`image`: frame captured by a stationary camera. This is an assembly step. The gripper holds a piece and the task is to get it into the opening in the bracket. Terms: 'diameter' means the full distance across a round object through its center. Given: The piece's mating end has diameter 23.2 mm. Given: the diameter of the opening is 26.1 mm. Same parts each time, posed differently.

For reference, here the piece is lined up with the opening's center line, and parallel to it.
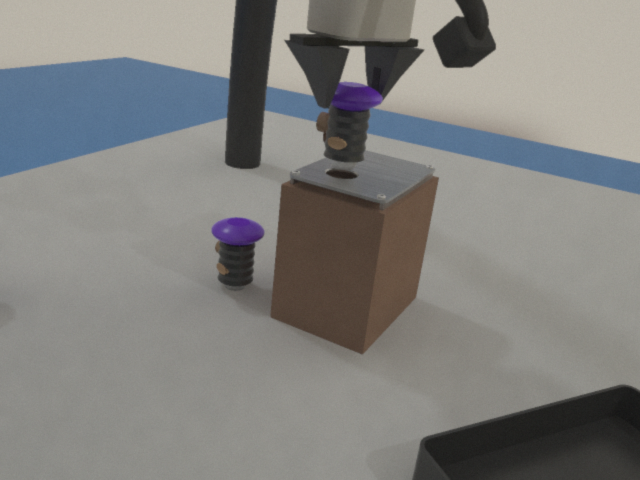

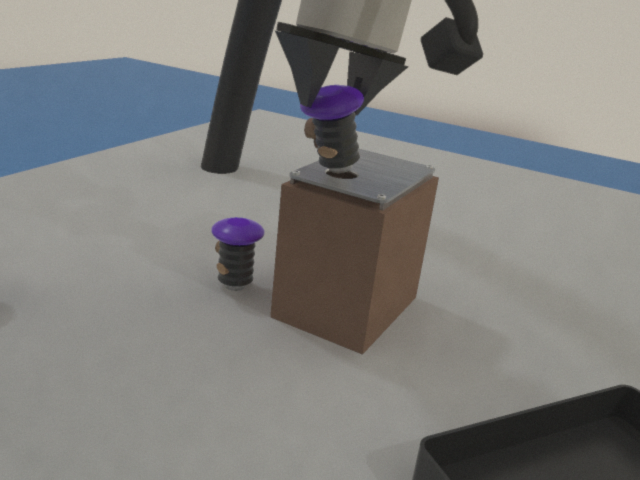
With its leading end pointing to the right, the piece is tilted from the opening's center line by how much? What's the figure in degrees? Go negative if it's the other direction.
13
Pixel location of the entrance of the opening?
(341, 173)
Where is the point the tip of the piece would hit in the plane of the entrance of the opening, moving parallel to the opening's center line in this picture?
(339, 173)

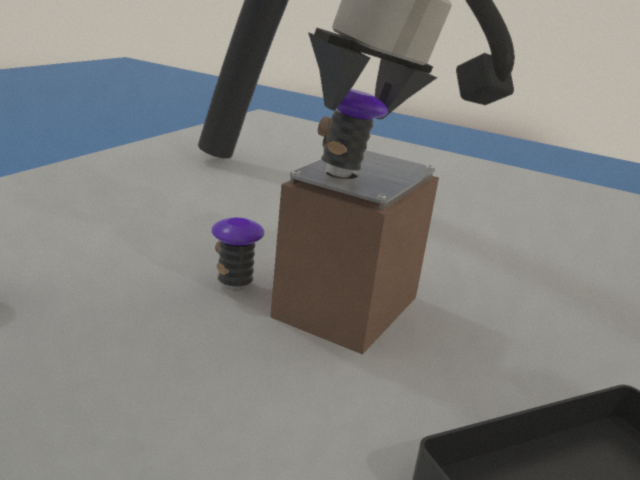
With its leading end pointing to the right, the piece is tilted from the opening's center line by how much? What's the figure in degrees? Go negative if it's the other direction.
-8
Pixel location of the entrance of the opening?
(341, 173)
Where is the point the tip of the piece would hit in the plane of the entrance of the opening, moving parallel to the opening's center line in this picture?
(337, 175)

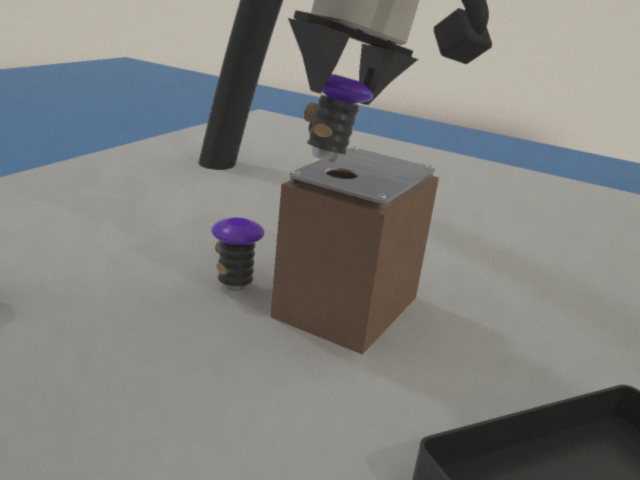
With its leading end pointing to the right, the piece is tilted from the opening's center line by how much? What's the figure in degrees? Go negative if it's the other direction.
-9
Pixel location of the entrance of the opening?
(341, 173)
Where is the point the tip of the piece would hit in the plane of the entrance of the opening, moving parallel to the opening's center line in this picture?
(322, 170)

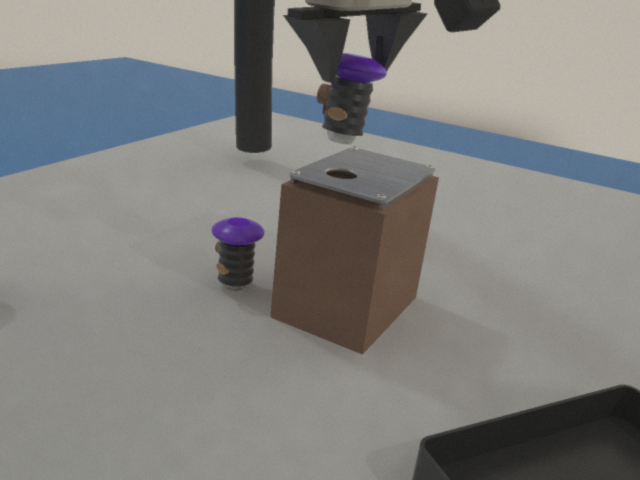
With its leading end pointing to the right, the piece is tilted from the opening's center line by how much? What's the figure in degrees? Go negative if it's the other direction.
-5
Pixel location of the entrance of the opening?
(341, 173)
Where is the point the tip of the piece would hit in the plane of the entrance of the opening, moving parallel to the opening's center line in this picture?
(336, 174)

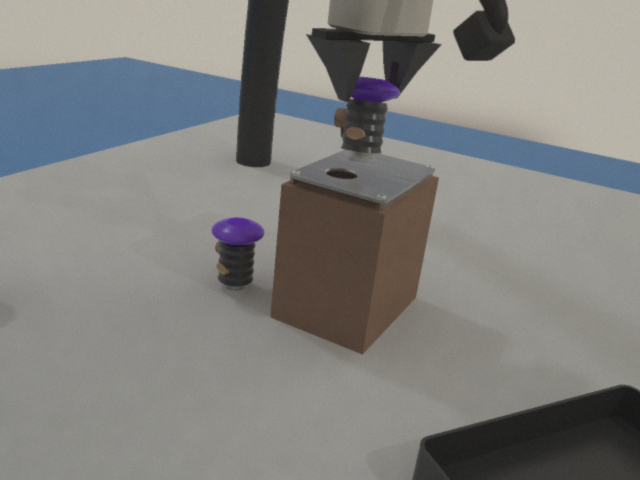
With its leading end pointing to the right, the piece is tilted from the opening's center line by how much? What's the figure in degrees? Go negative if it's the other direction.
0
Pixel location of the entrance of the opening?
(341, 173)
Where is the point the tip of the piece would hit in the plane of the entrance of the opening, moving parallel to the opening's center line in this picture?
(357, 173)

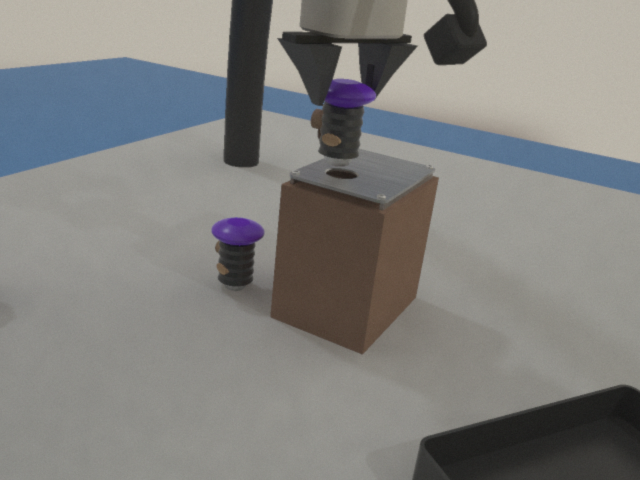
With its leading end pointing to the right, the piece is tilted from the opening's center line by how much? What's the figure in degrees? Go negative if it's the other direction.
1
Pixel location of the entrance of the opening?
(341, 173)
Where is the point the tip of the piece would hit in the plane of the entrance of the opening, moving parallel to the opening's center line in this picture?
(336, 171)

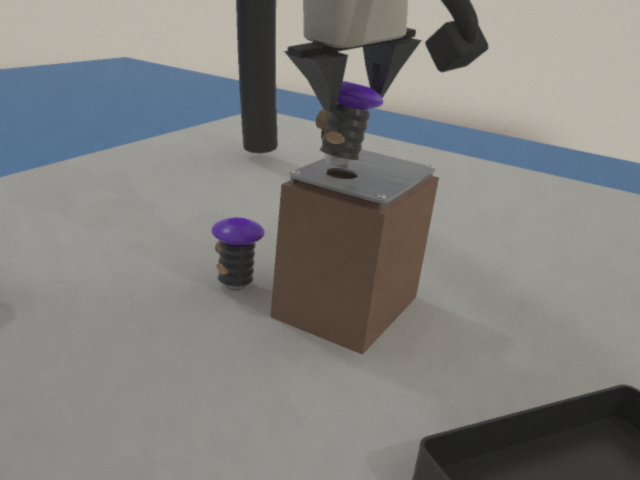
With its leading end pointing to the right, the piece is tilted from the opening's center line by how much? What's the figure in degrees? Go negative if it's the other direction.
-7
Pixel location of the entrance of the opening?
(341, 173)
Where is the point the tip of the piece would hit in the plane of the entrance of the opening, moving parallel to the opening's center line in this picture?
(336, 170)
